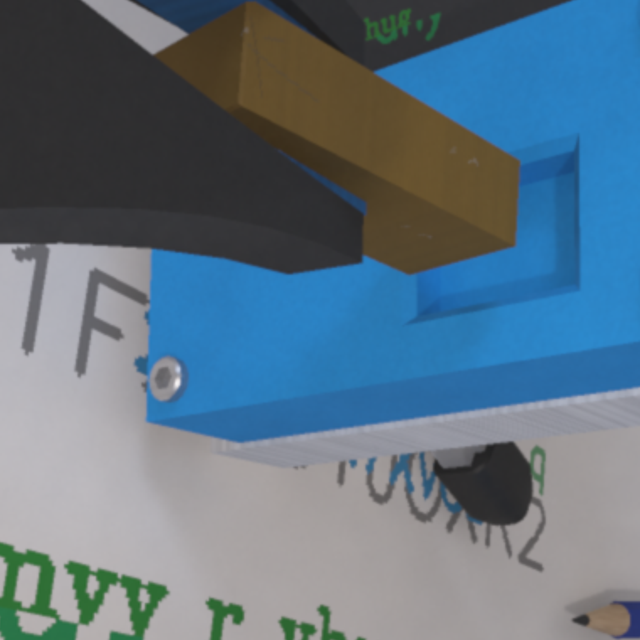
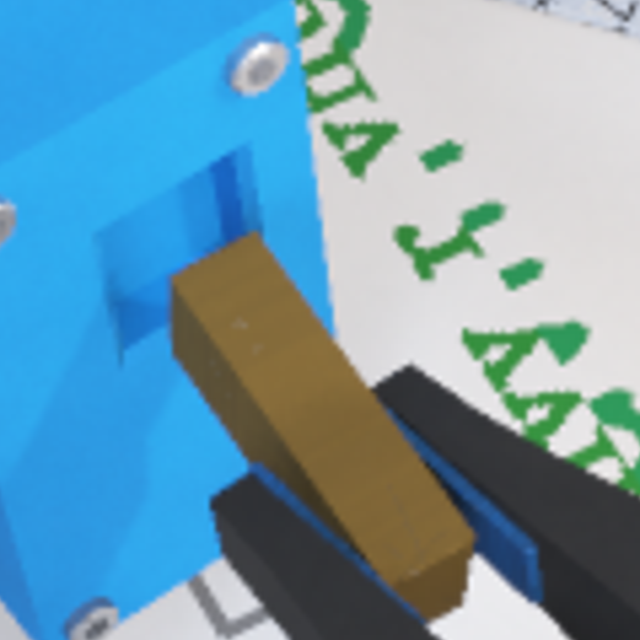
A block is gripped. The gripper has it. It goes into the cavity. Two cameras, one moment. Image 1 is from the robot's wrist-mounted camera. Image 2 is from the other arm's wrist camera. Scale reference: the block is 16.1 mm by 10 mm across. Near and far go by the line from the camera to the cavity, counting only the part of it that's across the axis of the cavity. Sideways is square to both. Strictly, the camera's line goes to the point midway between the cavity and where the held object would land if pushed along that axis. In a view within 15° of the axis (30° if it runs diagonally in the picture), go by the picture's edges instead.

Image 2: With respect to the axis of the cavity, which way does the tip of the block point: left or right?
right
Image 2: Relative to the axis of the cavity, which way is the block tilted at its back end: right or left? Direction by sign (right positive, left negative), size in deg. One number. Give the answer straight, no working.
-5
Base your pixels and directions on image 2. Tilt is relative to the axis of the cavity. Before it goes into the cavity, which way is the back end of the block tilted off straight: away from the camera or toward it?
The back end is tilted 6° away from the camera.
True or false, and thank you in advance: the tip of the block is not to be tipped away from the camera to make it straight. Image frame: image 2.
False
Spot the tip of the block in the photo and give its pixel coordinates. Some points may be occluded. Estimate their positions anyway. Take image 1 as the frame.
(464, 220)
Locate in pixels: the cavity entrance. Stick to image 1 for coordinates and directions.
(486, 233)
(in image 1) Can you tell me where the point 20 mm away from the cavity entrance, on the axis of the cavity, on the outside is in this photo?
(387, 176)
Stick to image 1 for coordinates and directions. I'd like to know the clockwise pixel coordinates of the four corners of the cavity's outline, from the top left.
(411, 190), (568, 146), (569, 281), (410, 313)
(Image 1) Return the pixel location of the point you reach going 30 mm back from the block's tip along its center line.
(267, 120)
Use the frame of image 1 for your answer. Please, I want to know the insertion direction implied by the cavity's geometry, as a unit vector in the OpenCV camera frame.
[0.59, 0.09, 0.80]
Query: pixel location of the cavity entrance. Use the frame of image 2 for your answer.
(184, 259)
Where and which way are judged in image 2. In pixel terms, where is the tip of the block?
(211, 290)
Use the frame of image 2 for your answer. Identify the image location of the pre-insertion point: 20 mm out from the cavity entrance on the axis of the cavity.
(299, 391)
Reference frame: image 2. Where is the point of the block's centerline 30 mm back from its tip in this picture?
(375, 521)
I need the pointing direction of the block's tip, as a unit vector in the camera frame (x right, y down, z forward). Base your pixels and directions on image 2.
[-0.58, -0.77, 0.29]
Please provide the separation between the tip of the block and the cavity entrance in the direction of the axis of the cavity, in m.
0.0048 m
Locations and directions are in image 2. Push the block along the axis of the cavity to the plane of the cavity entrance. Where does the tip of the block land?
(184, 259)
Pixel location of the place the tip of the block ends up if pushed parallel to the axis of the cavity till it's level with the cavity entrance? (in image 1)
(486, 233)
